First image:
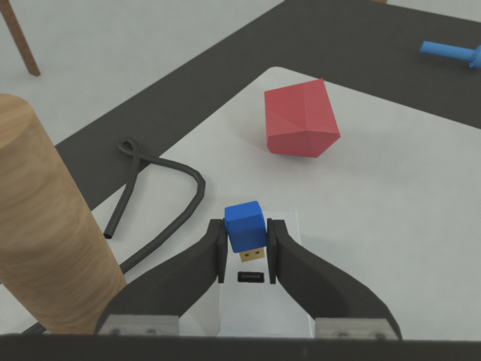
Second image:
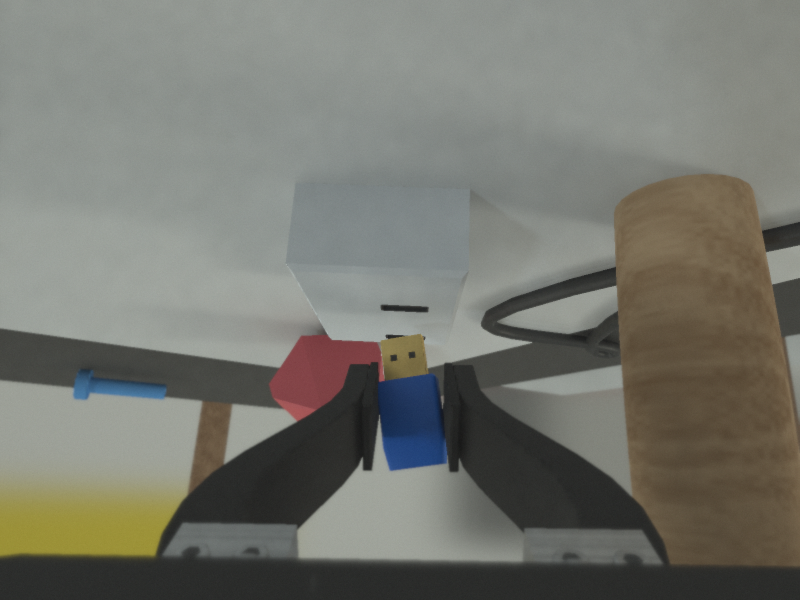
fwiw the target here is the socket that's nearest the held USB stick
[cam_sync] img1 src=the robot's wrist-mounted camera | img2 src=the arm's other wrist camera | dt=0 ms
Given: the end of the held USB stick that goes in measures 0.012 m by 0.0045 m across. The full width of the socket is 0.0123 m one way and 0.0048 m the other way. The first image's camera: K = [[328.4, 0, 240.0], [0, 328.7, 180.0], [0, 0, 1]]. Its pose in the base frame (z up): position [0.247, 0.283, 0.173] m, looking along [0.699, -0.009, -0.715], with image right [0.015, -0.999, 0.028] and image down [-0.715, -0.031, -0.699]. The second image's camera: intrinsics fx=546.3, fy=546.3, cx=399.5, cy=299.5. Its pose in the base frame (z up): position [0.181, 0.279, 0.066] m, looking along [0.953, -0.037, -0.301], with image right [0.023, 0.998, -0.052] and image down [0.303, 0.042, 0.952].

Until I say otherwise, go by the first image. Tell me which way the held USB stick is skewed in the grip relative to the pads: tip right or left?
right
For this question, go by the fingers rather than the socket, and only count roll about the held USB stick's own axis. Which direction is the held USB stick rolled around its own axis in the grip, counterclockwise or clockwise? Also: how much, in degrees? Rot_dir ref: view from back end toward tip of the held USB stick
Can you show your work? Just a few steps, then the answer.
Across its tip, its midline runs from (240, 258) to (264, 253)
Square in the fingers, that would run from (240, 257) to (264, 255)
So it's rolled about 10° counterclockwise
Final answer: counterclockwise, 10°
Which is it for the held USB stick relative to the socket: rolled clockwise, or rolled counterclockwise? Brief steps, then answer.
Across its tip, its midline runs from (240, 258) to (264, 253)
Matched to the socket, that would run from (240, 257) to (264, 255)
So it's rolled about 10° counterclockwise
Final answer: counterclockwise
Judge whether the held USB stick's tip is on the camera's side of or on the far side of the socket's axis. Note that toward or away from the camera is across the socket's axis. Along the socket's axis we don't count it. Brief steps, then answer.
The first image: tip at (252, 256), socket at (250, 277)
The second image: tip at (401, 338), socket at (404, 308)
Let g be the gap along the axis, d the offset away from the first image's camera, and s the offset to the right in the first image
s ≈ -0.2 mm
In the first image it looks 10.1 mm out along the axis: 0.47 g + 0.88 d = 10.1
In the second image it looks 8.6 mm out along the axis: 0.96 g + 0.29 d - 0.02 s = 8.6
Solving: g = 6.5 mm, d = 8.0 mm
Final answer: far side
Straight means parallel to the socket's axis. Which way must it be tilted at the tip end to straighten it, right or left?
left
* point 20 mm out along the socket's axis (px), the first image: (253, 255)
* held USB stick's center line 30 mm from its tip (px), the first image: (244, 219)
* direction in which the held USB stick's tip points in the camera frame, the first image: [0.15, 0.70, 0.70]
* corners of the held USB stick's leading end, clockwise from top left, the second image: (379, 340), (420, 333), (423, 336), (383, 343)
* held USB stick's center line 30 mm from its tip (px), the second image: (415, 445)
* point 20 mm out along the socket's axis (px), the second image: (400, 380)
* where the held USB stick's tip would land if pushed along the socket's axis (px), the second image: (403, 316)
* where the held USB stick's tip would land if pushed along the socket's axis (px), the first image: (251, 263)
